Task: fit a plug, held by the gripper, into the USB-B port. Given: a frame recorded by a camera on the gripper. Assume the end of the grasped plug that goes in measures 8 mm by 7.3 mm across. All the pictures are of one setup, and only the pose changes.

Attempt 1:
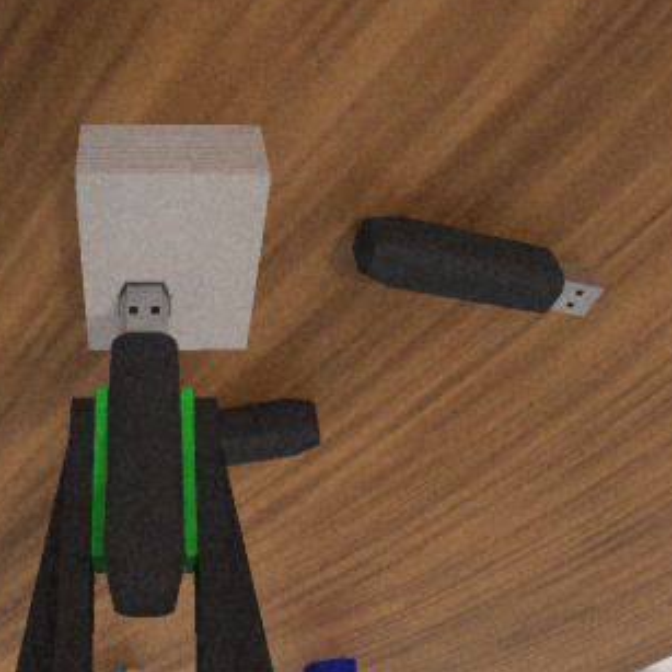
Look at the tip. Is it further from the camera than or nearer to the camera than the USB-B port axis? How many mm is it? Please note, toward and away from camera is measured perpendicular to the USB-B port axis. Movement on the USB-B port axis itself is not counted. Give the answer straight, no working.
0 mm
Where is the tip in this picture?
[144, 300]
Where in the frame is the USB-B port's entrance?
[144, 299]
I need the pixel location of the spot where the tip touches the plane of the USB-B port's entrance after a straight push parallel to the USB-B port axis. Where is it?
[144, 299]

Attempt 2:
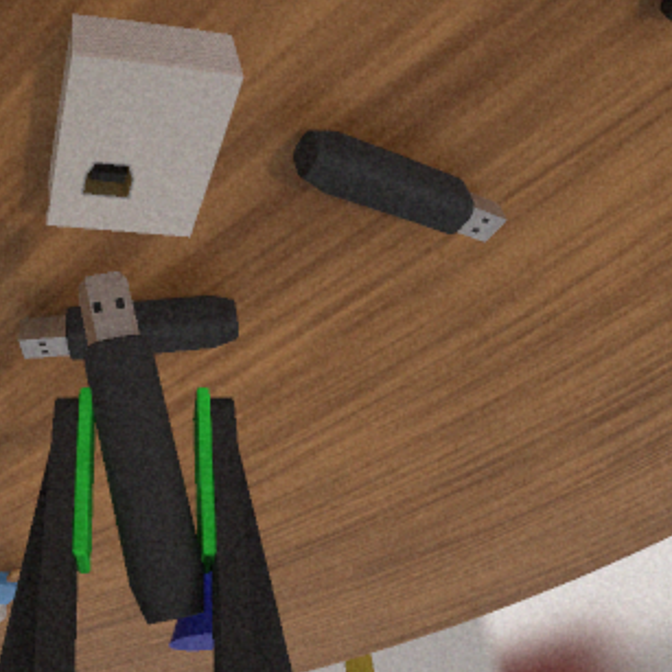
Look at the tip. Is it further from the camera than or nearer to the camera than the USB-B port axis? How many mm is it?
0 mm
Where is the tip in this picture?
[102, 283]
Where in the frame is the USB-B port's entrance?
[108, 180]
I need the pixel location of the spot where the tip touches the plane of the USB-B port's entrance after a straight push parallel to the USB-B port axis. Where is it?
[98, 179]

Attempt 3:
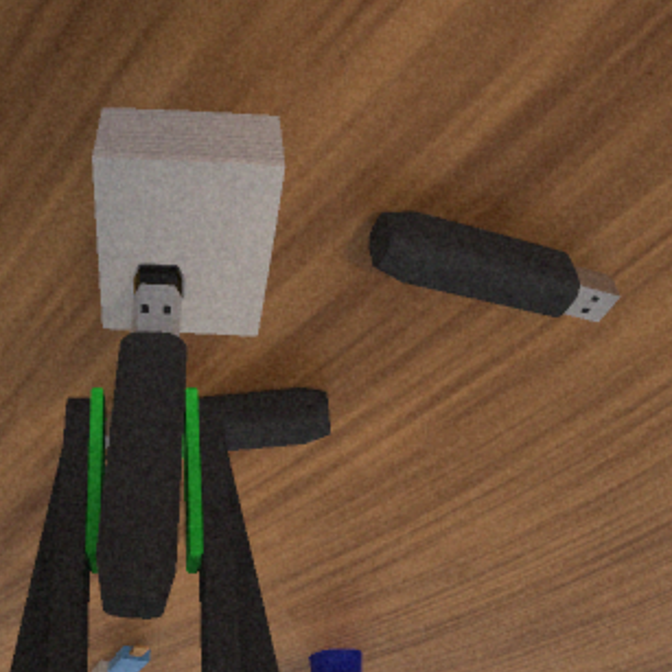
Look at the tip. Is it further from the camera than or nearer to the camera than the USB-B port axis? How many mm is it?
0 mm
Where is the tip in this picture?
[157, 298]
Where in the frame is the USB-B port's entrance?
[158, 282]
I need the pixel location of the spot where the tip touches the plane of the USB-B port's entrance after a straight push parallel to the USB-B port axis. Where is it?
[159, 282]

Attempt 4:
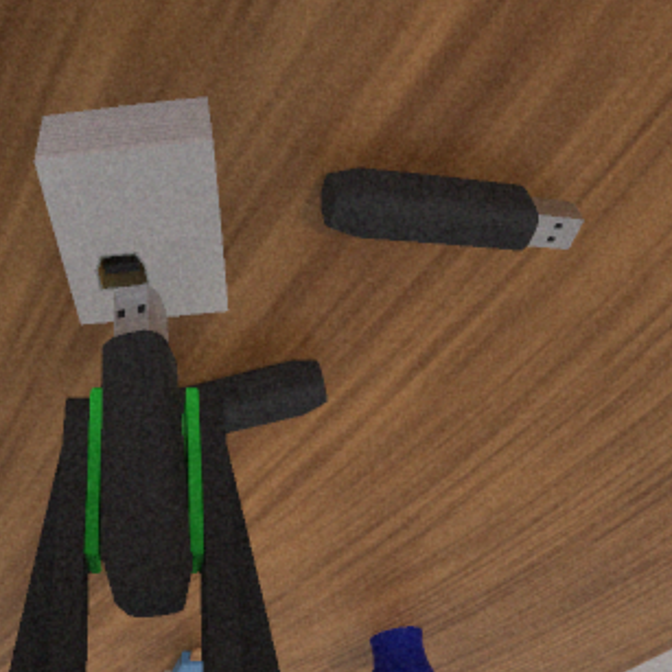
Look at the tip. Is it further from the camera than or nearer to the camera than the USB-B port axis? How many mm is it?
3 mm nearer
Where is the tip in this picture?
[137, 300]
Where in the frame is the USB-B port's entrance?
[121, 271]
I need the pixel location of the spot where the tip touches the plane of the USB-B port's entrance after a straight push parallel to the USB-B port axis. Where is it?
[137, 260]

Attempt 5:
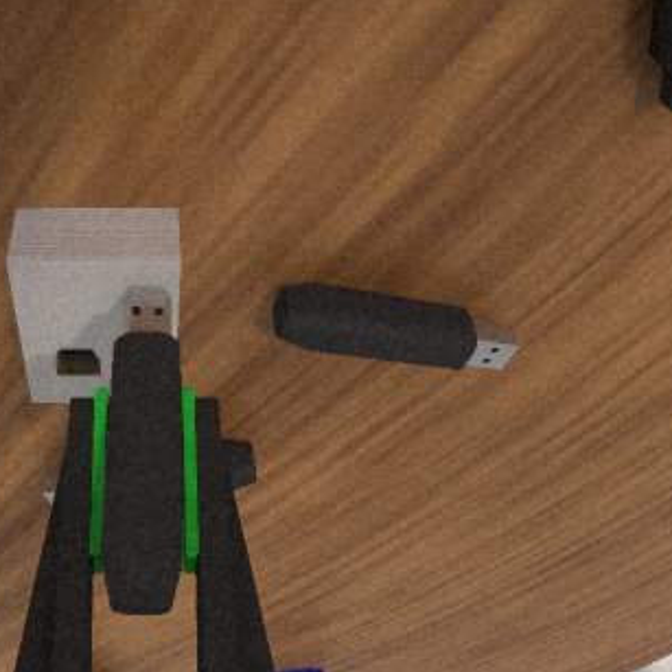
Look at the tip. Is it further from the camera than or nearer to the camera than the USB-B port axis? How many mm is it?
18 mm nearer
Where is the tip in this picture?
[148, 302]
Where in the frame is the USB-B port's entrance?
[77, 362]
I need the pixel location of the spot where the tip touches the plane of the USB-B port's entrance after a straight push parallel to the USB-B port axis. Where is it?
[148, 296]

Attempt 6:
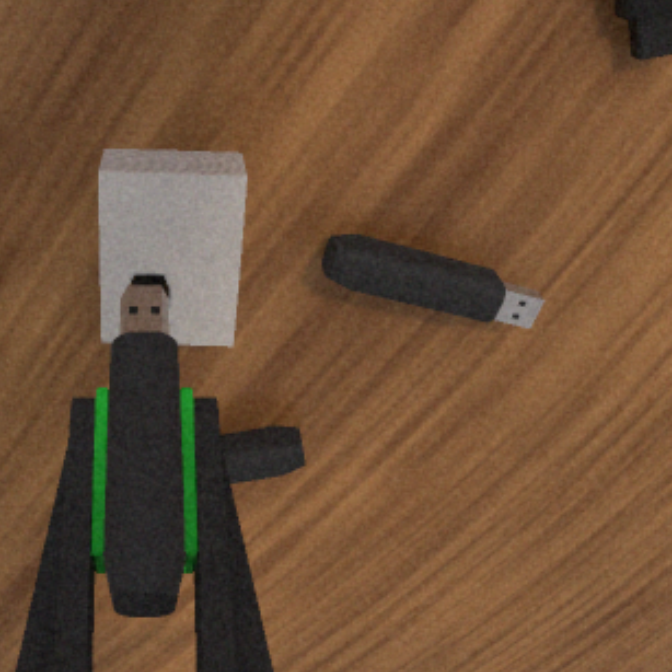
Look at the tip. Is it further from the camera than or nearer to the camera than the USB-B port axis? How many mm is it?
13 mm nearer
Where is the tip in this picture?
[144, 300]
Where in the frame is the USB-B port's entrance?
[148, 291]
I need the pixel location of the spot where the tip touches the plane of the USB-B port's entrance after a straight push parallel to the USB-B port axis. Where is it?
[150, 232]

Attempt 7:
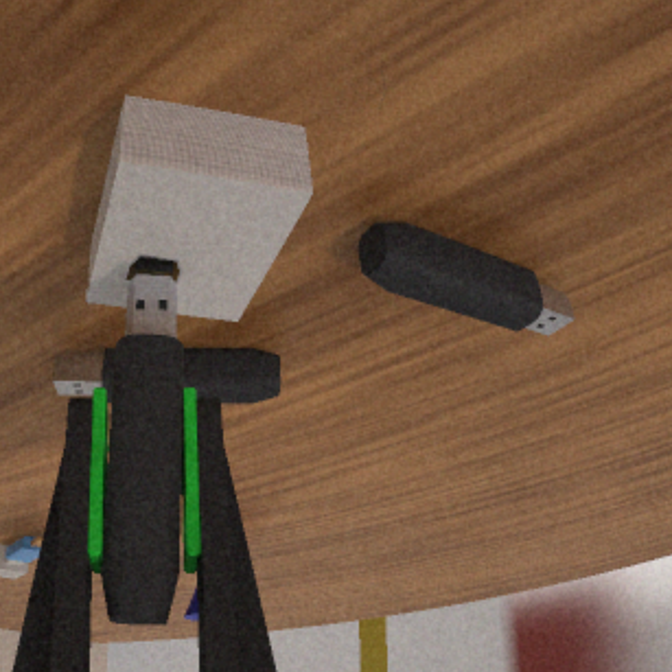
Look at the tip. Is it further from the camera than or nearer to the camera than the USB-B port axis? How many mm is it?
2 mm nearer
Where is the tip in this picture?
[152, 286]
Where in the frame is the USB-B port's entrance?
[154, 271]
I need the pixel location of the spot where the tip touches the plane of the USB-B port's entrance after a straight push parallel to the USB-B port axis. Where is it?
[153, 265]

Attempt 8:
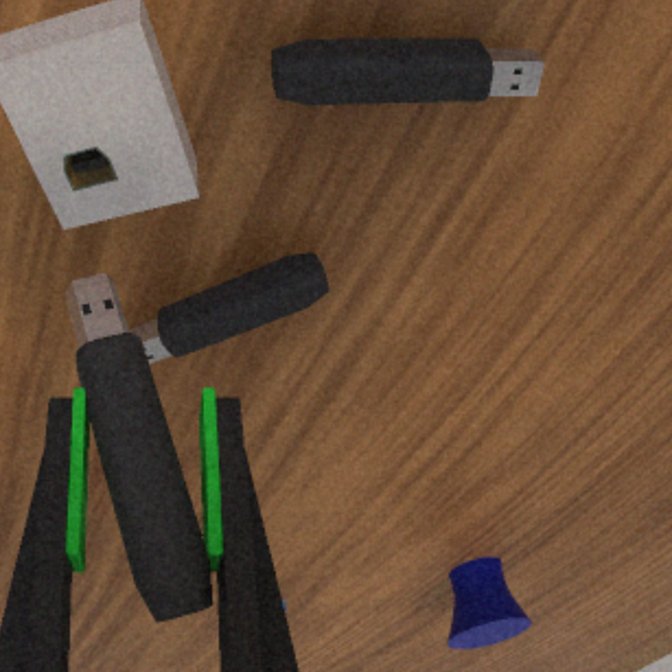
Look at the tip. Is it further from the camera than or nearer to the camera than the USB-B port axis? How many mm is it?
1 mm further
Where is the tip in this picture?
[89, 287]
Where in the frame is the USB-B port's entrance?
[88, 168]
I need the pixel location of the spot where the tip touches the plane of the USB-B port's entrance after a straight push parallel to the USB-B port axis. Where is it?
[98, 175]
